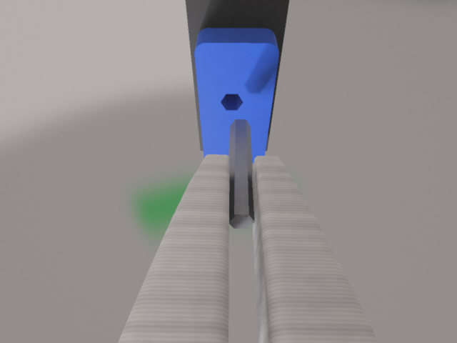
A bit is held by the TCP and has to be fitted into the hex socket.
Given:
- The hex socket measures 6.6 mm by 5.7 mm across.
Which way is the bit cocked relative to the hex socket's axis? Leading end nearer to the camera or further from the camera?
Further

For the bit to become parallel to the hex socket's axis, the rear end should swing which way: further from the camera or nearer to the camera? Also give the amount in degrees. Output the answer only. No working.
2 degrees further

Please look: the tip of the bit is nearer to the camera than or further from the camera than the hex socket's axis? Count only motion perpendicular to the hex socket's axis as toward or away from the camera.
Further

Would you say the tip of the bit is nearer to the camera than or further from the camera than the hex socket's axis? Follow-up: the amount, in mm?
3.1 mm further

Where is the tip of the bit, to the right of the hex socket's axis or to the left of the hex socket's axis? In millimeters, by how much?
2.3 mm right

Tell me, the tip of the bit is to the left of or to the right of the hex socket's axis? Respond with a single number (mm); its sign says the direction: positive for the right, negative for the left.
2.3

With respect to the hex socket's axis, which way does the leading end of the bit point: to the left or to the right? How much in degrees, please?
1 degree right

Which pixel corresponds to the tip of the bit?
(240, 125)

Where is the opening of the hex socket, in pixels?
(231, 102)

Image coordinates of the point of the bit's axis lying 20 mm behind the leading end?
(240, 178)

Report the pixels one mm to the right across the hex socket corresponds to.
3.4

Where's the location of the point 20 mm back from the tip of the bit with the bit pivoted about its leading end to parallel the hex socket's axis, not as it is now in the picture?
(241, 180)

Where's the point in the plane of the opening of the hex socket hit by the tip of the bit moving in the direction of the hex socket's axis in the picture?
(239, 110)
